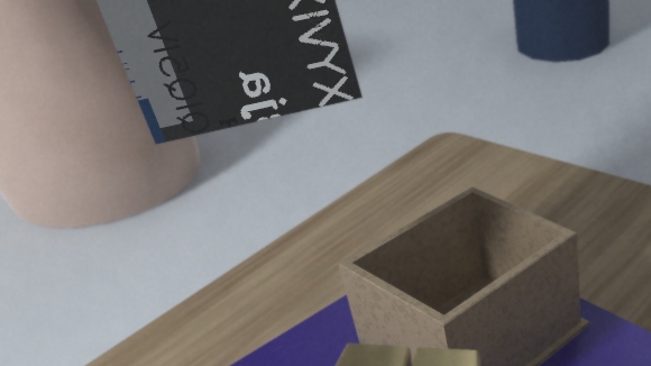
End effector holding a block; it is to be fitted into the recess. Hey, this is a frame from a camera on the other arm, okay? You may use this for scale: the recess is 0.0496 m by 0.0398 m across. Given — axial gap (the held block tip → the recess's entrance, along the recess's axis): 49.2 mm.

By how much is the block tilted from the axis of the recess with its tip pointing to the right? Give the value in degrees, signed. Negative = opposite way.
3
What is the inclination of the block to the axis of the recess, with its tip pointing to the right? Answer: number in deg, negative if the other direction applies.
3
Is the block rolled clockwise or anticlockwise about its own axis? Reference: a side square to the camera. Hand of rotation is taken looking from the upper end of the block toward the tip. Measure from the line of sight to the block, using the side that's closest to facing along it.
Clockwise
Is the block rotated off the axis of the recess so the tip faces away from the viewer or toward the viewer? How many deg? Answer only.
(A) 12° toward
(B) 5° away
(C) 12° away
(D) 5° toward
A
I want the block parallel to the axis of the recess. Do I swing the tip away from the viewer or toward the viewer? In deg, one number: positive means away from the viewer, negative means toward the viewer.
12
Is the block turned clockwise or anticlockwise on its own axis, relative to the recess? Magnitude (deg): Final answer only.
Clockwise, 31°
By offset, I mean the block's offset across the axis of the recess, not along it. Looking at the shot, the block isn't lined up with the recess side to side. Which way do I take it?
Right
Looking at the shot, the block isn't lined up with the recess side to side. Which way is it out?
Left
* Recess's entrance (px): (459, 247)
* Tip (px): (263, 104)
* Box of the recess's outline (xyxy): [352, 192, 563, 315]
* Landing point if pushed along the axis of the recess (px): (309, 259)
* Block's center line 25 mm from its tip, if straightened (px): (234, 6)
